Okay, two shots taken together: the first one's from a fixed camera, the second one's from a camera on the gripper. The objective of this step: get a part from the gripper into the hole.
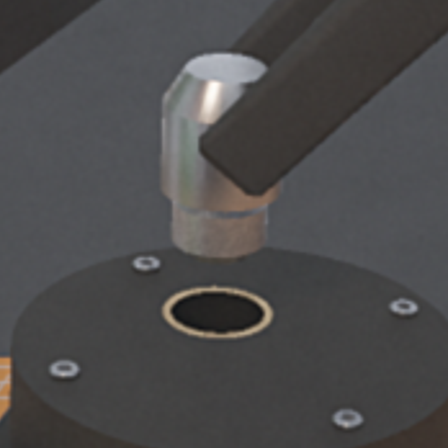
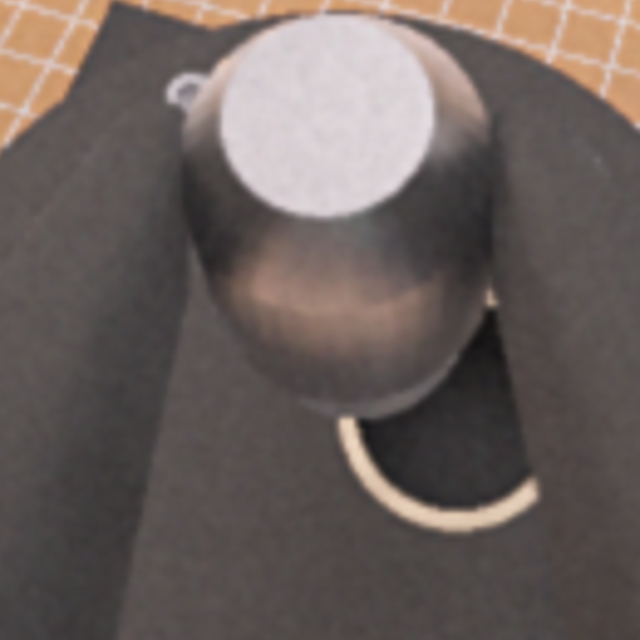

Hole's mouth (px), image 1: [217, 312]
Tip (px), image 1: [218, 249]
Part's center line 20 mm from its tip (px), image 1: [222, 159]
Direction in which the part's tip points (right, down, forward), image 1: [-0.11, 0.93, 0.36]
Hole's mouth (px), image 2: [455, 401]
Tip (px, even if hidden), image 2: [361, 318]
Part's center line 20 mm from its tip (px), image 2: [345, 223]
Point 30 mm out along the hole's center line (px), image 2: [444, 280]
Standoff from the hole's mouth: 18.2 mm
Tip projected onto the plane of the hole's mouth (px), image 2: [374, 388]
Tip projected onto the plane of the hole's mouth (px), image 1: [213, 329]

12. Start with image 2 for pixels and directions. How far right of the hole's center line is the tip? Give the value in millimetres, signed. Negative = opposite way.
-7.4

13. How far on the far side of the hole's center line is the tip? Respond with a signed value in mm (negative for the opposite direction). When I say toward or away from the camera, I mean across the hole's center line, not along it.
2.3

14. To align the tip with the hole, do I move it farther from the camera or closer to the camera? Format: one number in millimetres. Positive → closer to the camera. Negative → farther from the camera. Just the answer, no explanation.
2.3
